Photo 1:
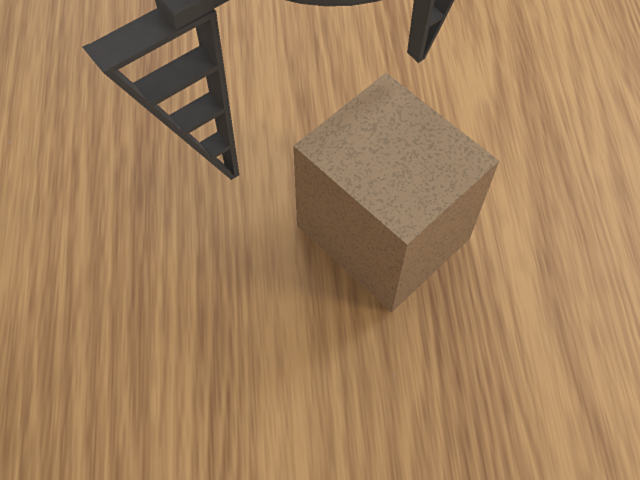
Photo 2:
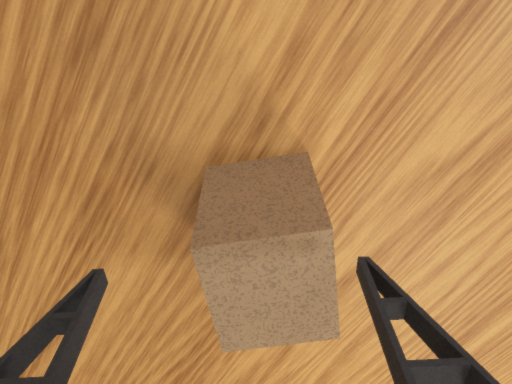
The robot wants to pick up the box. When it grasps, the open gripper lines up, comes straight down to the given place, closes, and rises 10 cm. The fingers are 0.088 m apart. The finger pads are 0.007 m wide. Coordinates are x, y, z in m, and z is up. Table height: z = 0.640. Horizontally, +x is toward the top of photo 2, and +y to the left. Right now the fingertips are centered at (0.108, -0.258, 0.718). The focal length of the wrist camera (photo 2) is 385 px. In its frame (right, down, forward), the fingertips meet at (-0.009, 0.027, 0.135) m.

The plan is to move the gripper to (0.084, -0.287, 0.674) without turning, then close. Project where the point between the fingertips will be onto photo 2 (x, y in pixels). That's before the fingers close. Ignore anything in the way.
(294, 244)

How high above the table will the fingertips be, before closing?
0.034 m

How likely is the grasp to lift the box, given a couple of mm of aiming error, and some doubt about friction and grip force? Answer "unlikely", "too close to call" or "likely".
likely
